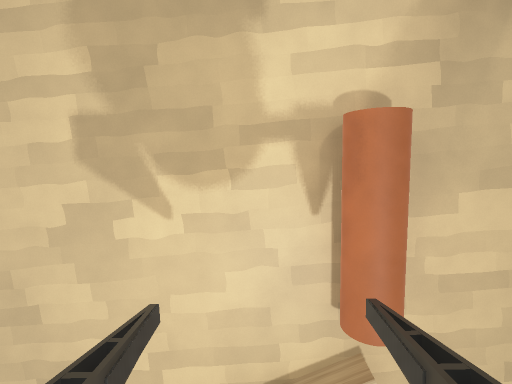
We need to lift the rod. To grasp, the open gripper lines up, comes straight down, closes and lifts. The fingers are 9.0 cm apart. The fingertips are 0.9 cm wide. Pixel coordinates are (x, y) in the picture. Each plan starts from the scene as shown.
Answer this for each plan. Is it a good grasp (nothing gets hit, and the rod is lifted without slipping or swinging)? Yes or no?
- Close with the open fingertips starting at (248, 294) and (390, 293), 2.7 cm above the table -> No
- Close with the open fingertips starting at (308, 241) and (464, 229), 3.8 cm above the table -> No
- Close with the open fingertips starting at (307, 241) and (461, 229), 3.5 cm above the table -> No
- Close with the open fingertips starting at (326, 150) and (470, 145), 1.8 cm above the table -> Yes
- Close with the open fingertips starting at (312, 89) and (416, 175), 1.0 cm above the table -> No
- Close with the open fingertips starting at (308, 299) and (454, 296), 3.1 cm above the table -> No
